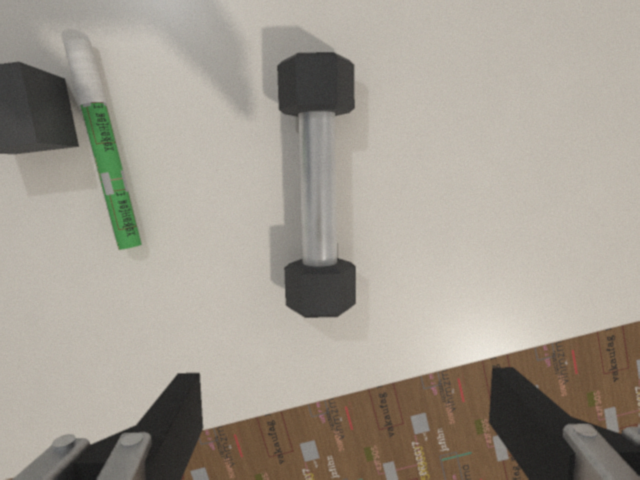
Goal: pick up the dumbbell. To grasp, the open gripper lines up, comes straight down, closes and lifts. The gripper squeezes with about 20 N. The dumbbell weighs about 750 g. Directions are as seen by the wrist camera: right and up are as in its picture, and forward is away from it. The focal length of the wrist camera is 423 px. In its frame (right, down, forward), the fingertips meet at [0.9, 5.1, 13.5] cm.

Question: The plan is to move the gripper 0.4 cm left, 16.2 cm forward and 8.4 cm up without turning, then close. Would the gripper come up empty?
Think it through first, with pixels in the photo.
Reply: Open fingertips: [261, 193] and [392, 192]
Their height above the table: 1.1 cm
Way in: clear.
The fingers overlap it by 2.3 cm from their tips.
Width at the pads: 2.3 cm
Once gripped, the pads press on it head-on.
Weight: about 750 g
Center of mass: [318, 190], 0.3 cm horizontally from the middle of where it's gripped
The pads can hold that.
Answer: No

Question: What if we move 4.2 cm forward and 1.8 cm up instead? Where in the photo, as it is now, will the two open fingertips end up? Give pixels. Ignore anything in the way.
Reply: [230, 319] and [449, 316]

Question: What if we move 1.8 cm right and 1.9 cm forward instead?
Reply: [265, 381] and [517, 377]
